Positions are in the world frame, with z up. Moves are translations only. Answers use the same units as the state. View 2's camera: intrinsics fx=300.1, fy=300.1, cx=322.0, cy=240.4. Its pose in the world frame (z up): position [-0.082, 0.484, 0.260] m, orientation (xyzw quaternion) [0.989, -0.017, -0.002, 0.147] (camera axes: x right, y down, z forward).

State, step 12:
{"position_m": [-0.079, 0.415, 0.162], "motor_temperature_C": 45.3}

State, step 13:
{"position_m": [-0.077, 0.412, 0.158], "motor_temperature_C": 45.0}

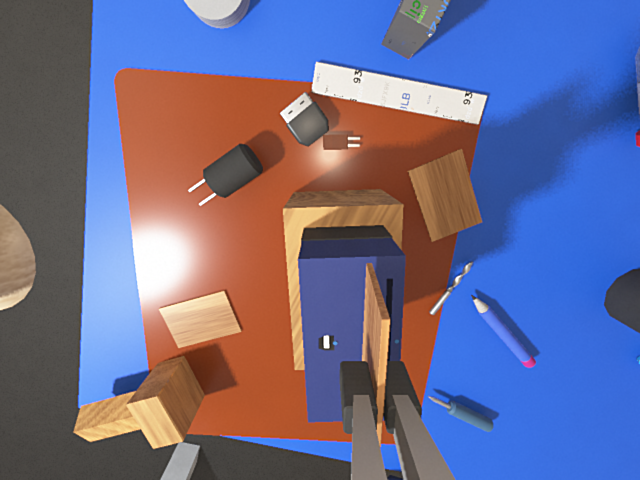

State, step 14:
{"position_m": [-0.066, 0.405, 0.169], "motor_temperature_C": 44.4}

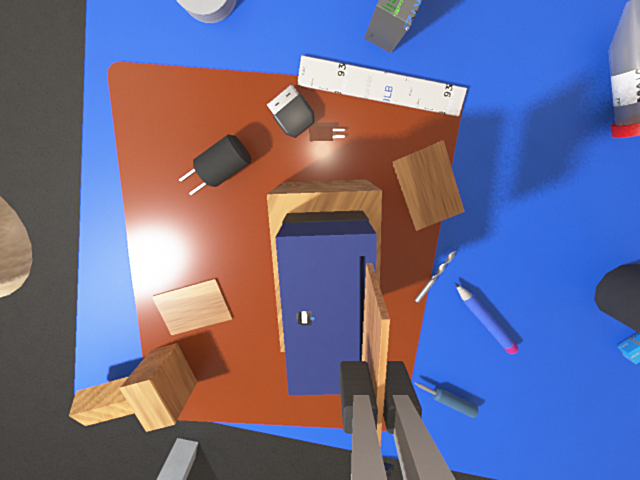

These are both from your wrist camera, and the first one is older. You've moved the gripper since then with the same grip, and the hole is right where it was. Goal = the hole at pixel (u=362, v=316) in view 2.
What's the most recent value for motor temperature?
44.4 C

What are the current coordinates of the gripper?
[-0.066, 0.405, 0.169]

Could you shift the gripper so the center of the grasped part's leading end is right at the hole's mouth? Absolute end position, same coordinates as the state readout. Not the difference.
[-0.066, 0.402, 0.153]
